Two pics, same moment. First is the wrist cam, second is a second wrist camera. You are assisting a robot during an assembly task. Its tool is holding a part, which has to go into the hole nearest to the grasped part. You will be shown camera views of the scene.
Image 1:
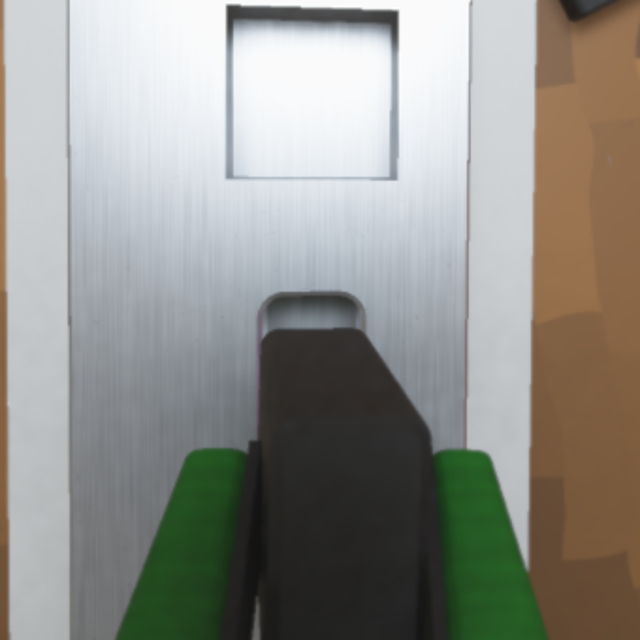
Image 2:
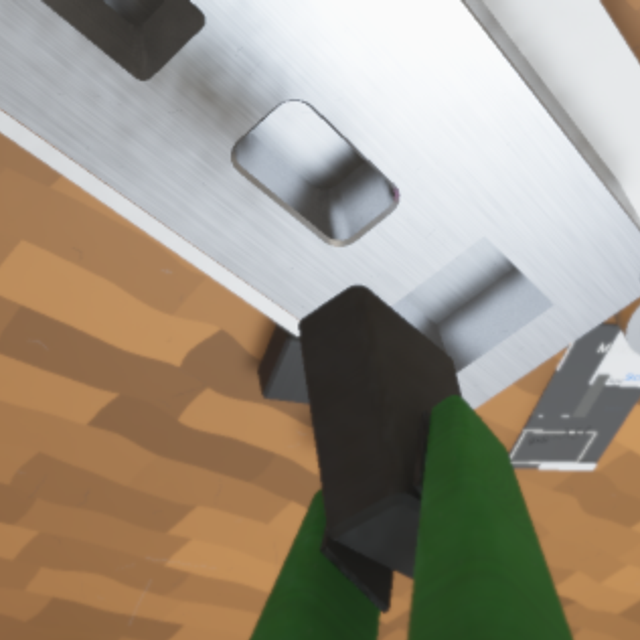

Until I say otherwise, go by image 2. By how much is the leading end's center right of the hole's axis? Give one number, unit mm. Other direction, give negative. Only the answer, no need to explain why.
2.1

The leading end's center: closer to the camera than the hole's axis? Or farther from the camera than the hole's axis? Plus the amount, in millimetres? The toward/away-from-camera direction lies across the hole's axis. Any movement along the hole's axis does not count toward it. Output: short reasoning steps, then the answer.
Image 2: leading end at (378, 340), hole at (319, 178)
Image 1: leading end at (312, 434), hole at (311, 385)
Let g be the gap along the axis, d the offset away from image 2's camera, and s the offset to the right in image 2
s ≈ 2.1 mm
In image 2 it looks 28.6 mm out along the axis: 0.59 g + 0.8 d - 0.01 s = 28.6
In image 1 it looks 6.4 mm out along the axis: 0.25 g - 0.85 d - 0.47 s = 6.4
Solving: g = 43.1 mm, d = 4.0 mm
=> farther, 4.0 mm

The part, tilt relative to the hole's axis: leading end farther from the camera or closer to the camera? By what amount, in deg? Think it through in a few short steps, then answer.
Leading end at (378, 340)
30 mm back along its center line: (406, 479)
If it were straight, that would be at (417, 472)
The difference has a component of 3.8 px farther from the camera
At about 3.71 px/mm, that's 3.8 / 3.71 = 1.0 mm
Its rear end leans asin(1.0 / 30) = 2° that way, so its leading end points closer to the camera
=> closer, 2°

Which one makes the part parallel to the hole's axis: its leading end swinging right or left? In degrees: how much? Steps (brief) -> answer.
Leading end at (378, 340)
30 mm back along its center line: (406, 479)
If it were straight, that would be at (417, 472)
The difference has a component of 12.3 px left
At about 6.29 px/mm, that's 12.3 / 6.29 = 2.0 mm
Its rear end leans asin(2.0 / 30) = 4° that way, so its leading end points right
=> left, 4°
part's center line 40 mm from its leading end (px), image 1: (345, 566)
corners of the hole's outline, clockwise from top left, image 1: (262, 297), (360, 296), (359, 472), (262, 476)
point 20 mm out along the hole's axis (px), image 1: (311, 417)
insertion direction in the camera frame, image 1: [-0.13, -0.04, 0.99]
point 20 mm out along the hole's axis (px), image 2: (337, 243)
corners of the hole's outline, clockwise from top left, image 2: (227, 156), (294, 95), (403, 198), (340, 249)
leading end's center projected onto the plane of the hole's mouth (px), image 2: (333, 191)
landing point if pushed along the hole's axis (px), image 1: (311, 361)

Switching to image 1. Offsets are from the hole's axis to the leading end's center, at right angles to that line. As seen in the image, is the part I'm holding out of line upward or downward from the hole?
upward

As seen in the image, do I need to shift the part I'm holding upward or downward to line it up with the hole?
downward

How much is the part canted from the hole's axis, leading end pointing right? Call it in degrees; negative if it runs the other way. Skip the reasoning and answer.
-4

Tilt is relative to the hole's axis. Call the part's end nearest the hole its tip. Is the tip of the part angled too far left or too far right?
Too far left
